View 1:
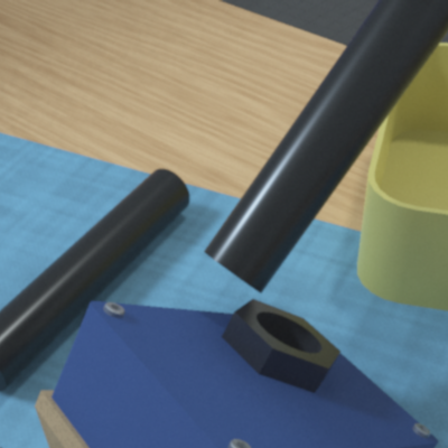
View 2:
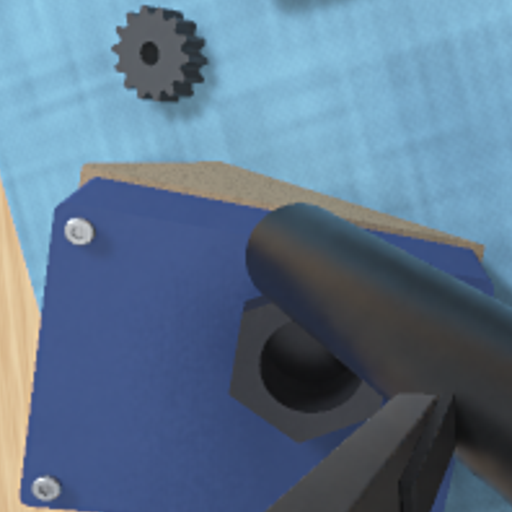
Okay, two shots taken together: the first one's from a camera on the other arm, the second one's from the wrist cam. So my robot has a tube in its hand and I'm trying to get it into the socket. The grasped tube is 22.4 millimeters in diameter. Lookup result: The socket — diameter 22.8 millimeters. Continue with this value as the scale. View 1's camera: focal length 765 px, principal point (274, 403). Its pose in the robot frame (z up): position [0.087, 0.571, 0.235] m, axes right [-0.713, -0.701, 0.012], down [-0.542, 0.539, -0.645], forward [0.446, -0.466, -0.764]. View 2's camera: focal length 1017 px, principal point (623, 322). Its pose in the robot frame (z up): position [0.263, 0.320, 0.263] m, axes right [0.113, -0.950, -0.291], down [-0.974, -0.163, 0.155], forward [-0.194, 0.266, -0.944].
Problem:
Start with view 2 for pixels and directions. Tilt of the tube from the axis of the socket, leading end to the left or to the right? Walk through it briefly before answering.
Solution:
Leading end at (299, 255)
50 mm back along its center line: (389, 316)
If it were straight, that would be at (292, 326)
The difference has a component of 96.7 px to the right
At about 6.09 px/mm, that's 96.7 / 6.09 = 15.9 mm
Its rear end leans asin(15.9 / 50) = 19° that way, so its leading end points to the left
Answer: Left
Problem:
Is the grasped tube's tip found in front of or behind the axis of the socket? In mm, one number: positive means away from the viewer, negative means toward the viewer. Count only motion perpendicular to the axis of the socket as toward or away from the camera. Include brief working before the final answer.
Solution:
View 2: leading end at (299, 255), socket at (313, 365)
View 1: leading end at (232, 272), socket at (289, 332)
Let g be the gap along the axis, d the offset away from view 2's camera, and s the offset to the right in view 2
s ≈ -4.2 mm
In view 2 it looks -23.1 mm out along the axis: 0.33 g + 0.94 d + 0.02 s = -23.1
In view 1 it looks 7.7 mm out along the axis: 0.94 g - 0.16 d + 0.29 s = 7.7
Solving: g = 5.0 mm, d = -26.2 mm
Answer: -26.2
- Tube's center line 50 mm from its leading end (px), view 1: (326, 139)
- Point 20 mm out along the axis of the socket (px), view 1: (320, 276)
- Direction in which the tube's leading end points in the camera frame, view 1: [-0.59, 0.80, 0.12]
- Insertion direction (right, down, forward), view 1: [-0.45, 0.79, 0.42]
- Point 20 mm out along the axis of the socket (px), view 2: (311, 397)
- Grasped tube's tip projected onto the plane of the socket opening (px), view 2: (300, 250)
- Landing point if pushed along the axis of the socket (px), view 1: (226, 285)
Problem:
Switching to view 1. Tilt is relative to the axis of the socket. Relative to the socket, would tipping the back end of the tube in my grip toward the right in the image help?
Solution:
No
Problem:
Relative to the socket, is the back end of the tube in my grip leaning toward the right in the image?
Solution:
Yes
